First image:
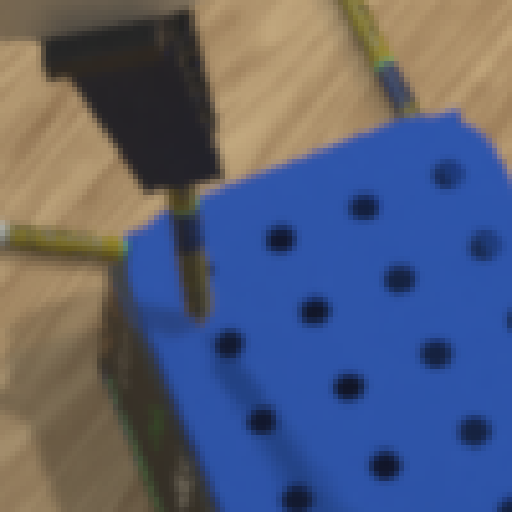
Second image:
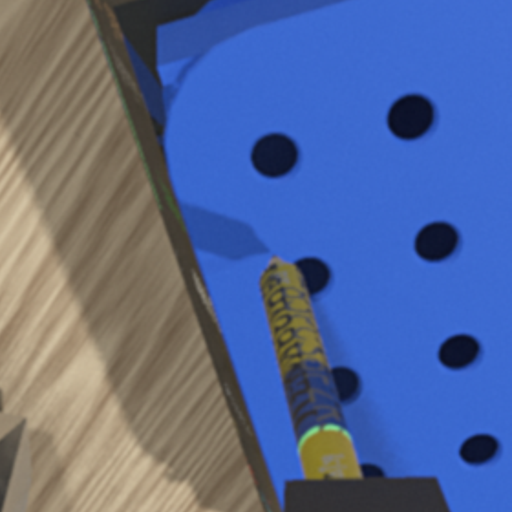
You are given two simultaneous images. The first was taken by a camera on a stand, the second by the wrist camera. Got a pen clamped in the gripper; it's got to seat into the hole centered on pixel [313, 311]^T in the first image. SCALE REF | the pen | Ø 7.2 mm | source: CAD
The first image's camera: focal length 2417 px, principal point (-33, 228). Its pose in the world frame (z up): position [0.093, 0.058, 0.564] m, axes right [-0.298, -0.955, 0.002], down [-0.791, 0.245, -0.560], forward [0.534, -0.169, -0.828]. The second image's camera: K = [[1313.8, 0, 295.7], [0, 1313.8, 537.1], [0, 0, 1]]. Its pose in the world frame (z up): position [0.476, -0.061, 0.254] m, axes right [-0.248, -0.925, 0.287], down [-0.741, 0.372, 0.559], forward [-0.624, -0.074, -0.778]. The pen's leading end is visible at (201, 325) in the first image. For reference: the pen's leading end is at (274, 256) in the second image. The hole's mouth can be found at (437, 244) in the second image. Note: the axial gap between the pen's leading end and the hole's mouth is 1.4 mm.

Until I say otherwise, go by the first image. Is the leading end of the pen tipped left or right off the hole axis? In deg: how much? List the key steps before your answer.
Leading end at (201, 325)
50 mm back along its center line: (185, 220)
If it were straight, that would be at (176, 225)
The difference has a component of 10.3 px right
At about 4.38 px/mm, that's 10.3 / 4.38 = 2.4 mm
Its rear end leans asin(2.4 / 50) = 3° that way, so its leading end points left
So: Left, 3°
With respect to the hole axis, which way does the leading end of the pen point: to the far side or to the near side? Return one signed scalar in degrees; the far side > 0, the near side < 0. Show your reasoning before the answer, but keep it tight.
If it were straight, the pen would be seen about 28° from end-on
It's seen about 29° from end-on
Its rear end leans 29 - 28 = 1° to the far side, so its leading end points to the near side
So: -1
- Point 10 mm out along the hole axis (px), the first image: (310, 291)
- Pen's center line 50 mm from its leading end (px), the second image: (317, 417)
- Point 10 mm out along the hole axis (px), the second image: (447, 272)
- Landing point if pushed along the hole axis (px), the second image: (273, 252)
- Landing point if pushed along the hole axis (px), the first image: (202, 328)
